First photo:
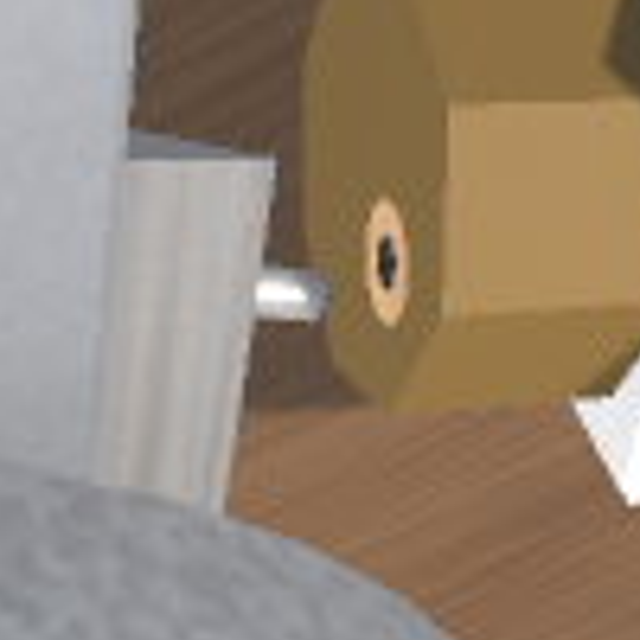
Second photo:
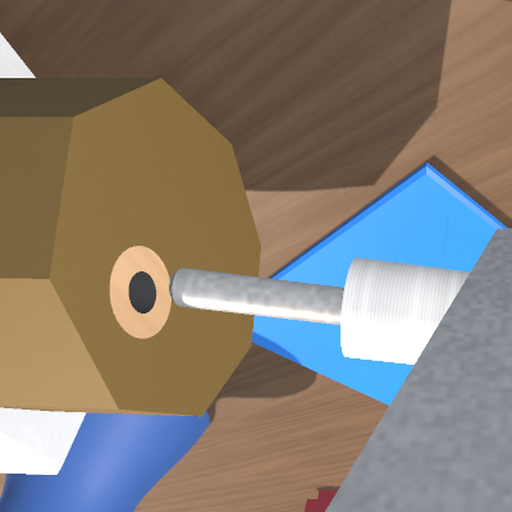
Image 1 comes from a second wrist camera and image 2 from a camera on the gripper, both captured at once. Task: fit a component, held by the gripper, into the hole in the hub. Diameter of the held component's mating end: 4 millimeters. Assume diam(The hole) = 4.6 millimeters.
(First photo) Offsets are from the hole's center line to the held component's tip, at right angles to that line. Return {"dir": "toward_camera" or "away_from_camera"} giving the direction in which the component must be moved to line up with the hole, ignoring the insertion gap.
{"dir": "toward_camera"}
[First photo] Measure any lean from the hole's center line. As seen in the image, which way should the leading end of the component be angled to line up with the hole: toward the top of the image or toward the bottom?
top
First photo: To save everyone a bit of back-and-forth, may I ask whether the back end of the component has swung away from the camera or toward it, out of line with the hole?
Toward
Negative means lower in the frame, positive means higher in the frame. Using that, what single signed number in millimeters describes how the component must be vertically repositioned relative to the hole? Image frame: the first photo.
+2.5 mm
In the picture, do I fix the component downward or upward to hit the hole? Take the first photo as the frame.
Fix it upward in the picture.
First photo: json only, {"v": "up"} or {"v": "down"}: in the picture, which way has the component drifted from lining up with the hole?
{"v": "down"}
